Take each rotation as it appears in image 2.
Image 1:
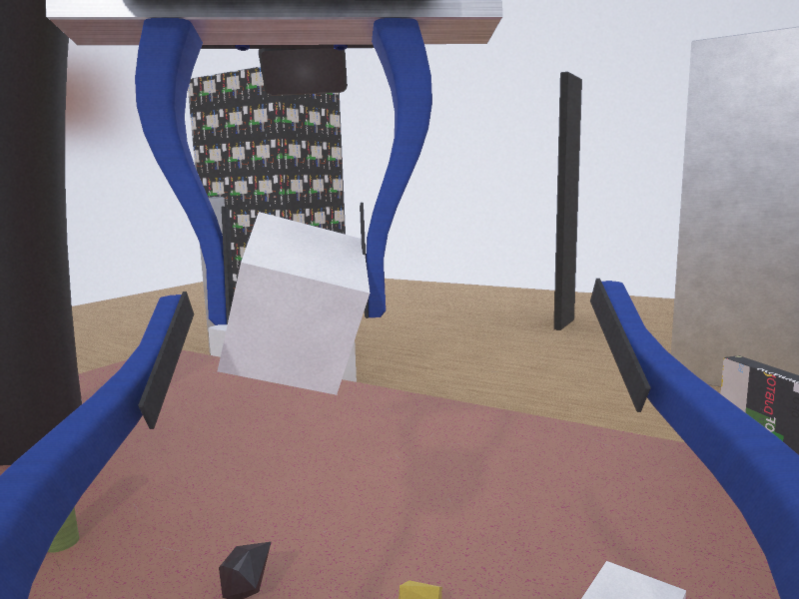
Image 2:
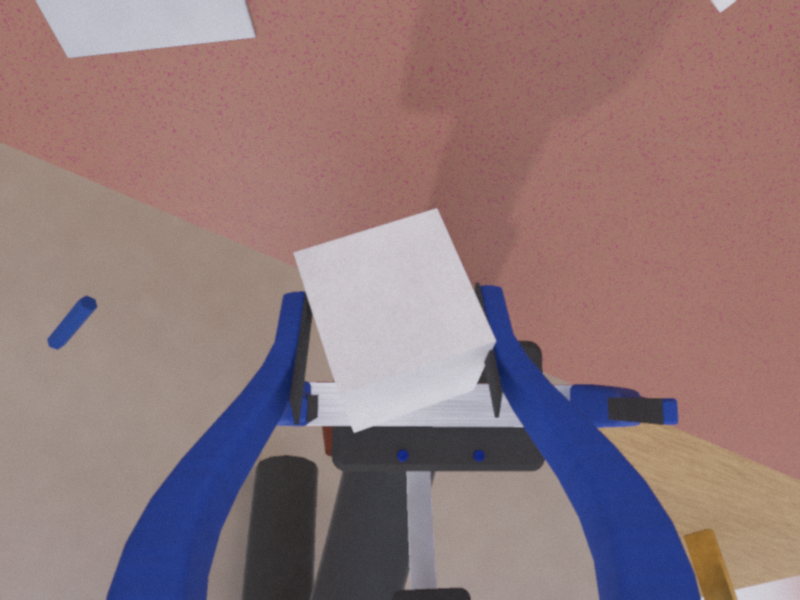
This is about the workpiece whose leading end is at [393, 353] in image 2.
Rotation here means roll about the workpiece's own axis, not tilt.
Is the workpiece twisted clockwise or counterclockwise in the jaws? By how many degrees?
counterclockwise, 18°
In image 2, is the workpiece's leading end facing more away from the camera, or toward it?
away
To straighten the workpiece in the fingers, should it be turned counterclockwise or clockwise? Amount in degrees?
clockwise, 18°
